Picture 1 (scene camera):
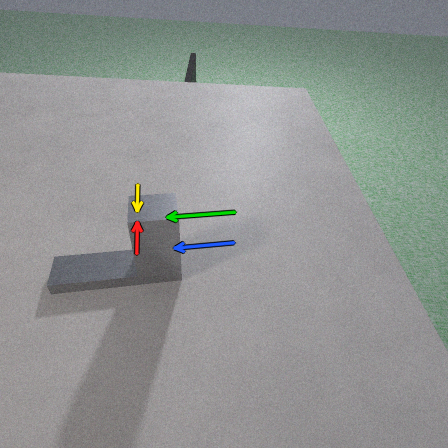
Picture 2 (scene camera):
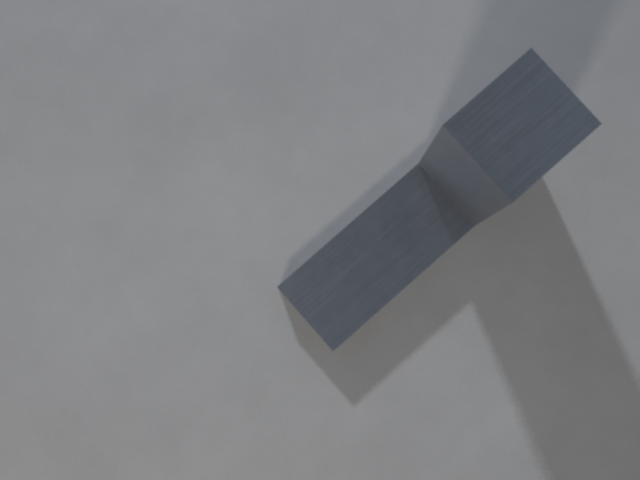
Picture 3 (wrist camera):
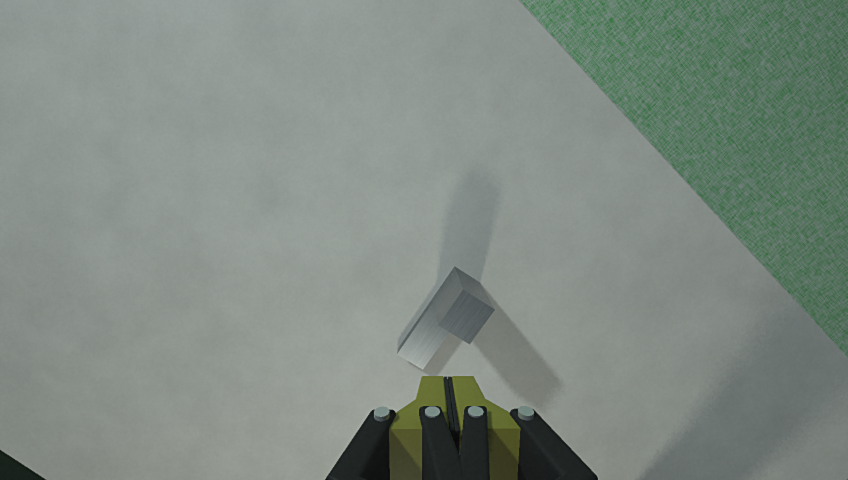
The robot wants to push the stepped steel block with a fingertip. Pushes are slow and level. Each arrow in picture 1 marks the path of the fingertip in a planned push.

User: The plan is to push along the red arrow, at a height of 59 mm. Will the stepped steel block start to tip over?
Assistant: Yes.
